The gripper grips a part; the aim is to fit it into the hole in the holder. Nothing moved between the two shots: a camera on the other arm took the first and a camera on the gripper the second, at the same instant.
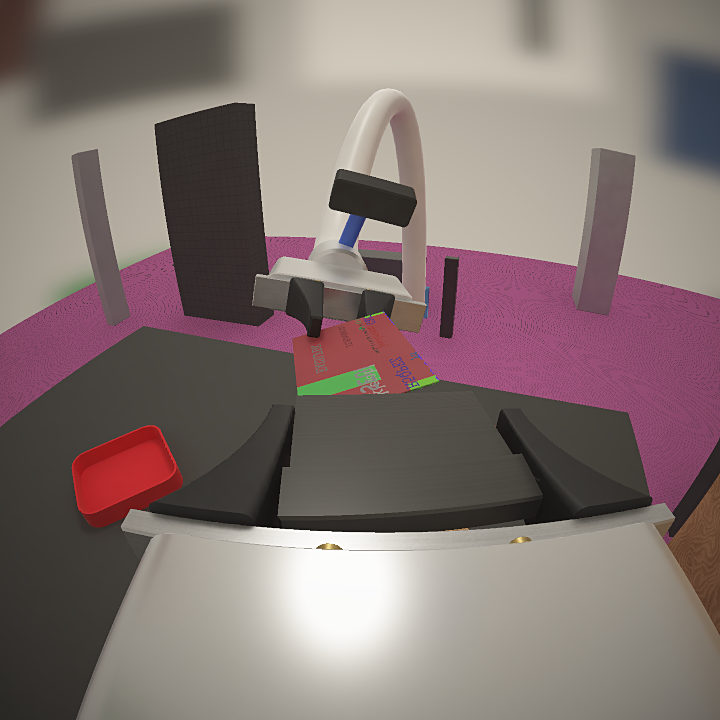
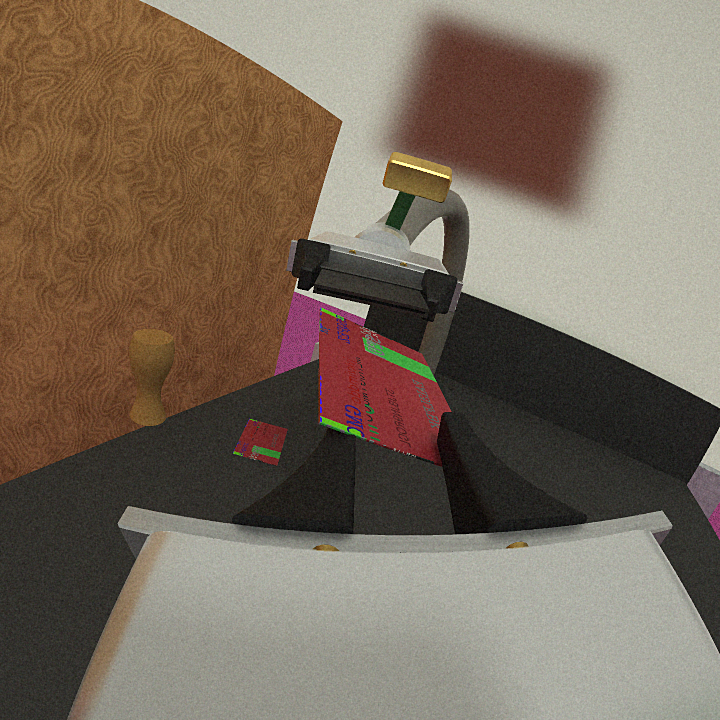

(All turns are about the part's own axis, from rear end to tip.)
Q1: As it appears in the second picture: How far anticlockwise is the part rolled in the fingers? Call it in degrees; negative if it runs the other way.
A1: -25
